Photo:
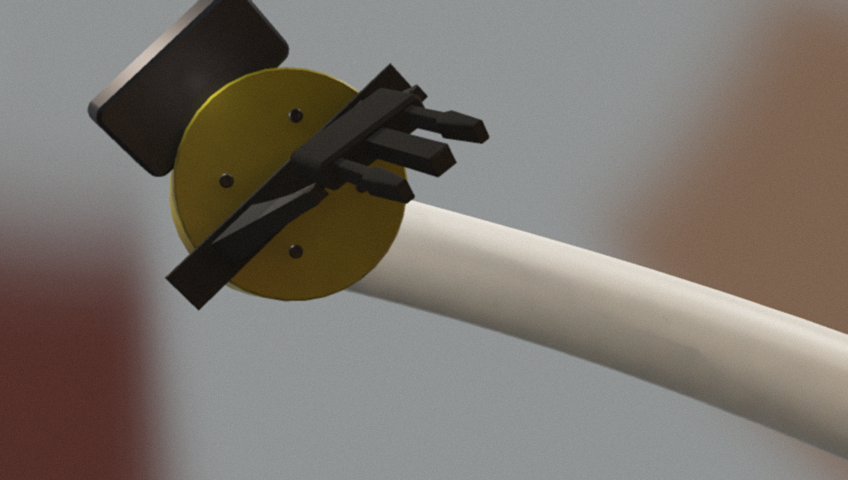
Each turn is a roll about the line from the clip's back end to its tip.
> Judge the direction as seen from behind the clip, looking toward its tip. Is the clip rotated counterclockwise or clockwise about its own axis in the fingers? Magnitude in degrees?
counterclockwise, 8°
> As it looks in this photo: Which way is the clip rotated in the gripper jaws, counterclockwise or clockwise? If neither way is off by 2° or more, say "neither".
clockwise
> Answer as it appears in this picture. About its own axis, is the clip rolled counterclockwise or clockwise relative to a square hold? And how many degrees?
clockwise, 8°
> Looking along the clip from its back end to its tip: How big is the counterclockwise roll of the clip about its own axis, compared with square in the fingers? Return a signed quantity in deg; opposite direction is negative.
+8
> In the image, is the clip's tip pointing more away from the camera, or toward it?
toward
